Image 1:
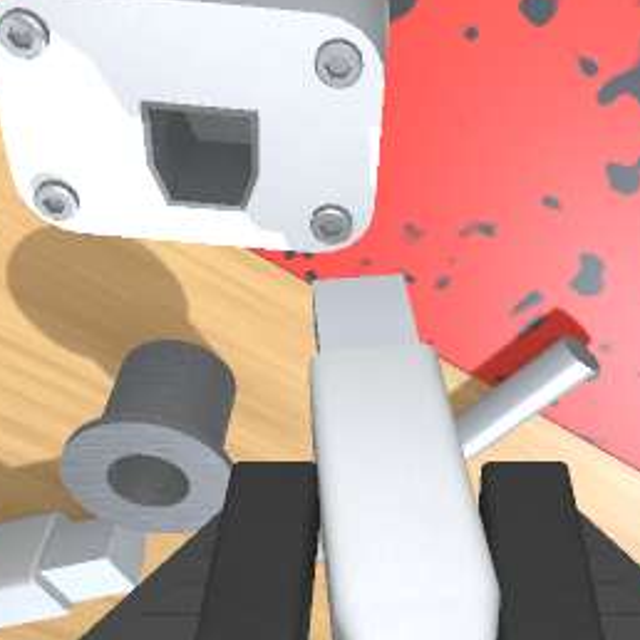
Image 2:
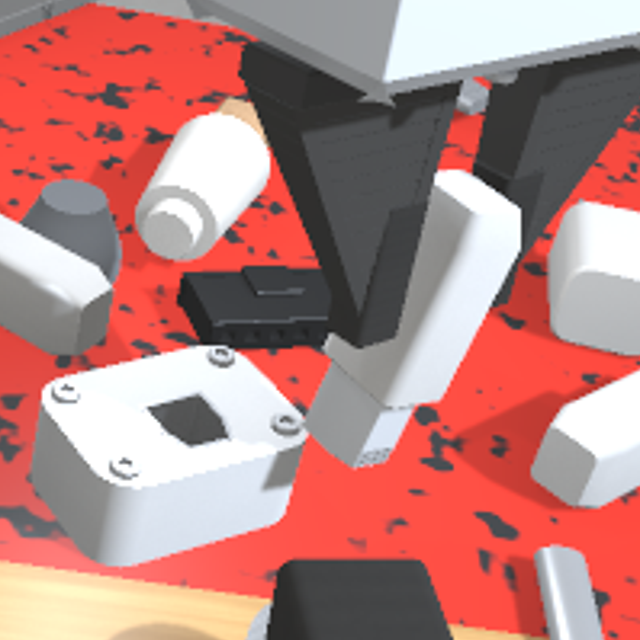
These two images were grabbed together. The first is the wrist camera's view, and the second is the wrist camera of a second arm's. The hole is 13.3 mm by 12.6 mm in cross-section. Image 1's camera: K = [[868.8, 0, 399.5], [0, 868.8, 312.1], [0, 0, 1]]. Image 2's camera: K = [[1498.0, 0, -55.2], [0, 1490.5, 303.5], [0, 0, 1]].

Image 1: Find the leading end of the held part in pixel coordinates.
[357, 312]
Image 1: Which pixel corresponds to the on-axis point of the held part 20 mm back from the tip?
[376, 419]
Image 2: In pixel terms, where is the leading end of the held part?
[346, 444]
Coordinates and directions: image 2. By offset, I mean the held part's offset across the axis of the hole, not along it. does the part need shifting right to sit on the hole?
no
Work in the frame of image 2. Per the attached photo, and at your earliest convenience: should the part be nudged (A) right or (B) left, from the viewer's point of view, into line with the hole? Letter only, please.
B
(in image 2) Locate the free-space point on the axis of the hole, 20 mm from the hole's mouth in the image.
[209, 339]
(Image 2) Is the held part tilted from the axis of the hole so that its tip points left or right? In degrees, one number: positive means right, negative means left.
-7.8
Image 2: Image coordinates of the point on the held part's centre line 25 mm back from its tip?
[399, 336]
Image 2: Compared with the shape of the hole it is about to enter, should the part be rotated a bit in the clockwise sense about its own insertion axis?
Yes
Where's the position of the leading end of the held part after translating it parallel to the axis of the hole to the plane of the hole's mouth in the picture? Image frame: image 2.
[341, 461]
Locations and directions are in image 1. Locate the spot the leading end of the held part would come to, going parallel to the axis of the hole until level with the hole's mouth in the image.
[359, 293]
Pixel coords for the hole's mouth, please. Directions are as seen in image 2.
[190, 421]
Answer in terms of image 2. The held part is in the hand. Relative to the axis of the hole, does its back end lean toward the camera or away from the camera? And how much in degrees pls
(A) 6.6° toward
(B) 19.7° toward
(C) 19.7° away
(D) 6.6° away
D
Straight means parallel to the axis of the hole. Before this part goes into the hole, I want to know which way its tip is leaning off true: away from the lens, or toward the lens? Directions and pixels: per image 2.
Toward the lens
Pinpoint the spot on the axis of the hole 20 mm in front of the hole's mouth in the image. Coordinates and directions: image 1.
[167, 252]
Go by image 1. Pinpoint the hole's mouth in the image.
[202, 159]
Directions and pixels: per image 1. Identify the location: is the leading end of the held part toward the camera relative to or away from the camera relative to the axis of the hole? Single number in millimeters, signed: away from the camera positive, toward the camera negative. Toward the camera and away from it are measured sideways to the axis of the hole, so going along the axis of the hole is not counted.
16.0
